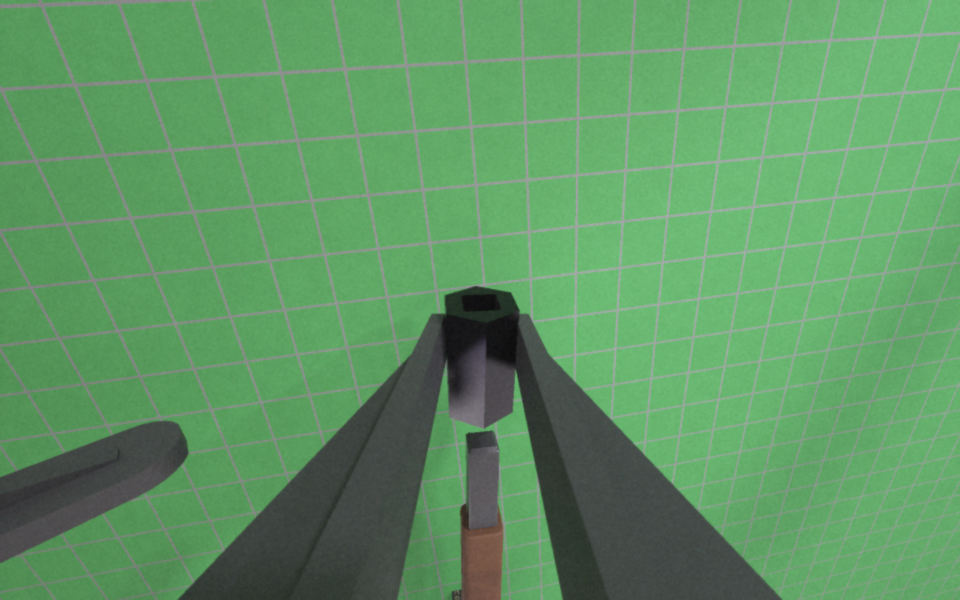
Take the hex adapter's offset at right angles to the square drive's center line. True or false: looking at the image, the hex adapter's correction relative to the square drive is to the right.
True
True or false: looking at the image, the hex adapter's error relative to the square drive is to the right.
False
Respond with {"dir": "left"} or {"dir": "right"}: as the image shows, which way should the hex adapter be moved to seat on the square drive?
{"dir": "right"}
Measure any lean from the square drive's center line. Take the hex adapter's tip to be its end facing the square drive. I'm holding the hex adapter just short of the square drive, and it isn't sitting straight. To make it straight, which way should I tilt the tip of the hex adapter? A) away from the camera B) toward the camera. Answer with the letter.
B
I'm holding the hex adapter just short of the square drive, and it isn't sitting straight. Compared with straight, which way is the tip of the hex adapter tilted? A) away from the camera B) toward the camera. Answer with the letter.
A
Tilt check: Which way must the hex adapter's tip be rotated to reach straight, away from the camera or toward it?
The tip must be rotated 6.1° toward the camera.
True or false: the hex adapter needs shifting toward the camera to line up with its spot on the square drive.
True
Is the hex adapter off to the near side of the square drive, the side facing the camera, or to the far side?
far
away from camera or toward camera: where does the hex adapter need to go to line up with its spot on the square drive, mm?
toward camera, 5 mm
